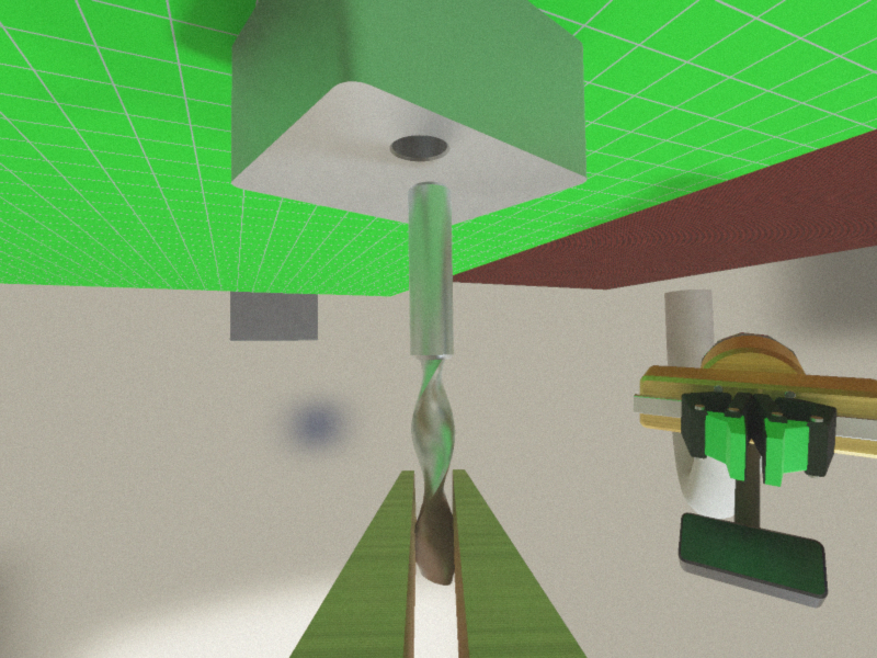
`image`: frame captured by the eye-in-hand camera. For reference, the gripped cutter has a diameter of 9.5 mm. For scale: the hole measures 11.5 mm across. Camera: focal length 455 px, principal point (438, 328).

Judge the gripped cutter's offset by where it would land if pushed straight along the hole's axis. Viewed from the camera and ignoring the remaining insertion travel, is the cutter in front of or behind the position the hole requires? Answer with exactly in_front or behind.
behind
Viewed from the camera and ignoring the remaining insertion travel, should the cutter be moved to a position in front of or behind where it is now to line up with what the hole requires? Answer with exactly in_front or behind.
in_front
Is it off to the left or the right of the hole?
right
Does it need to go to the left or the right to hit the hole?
left
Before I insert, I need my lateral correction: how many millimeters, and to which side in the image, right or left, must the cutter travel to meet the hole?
1.9 mm, left
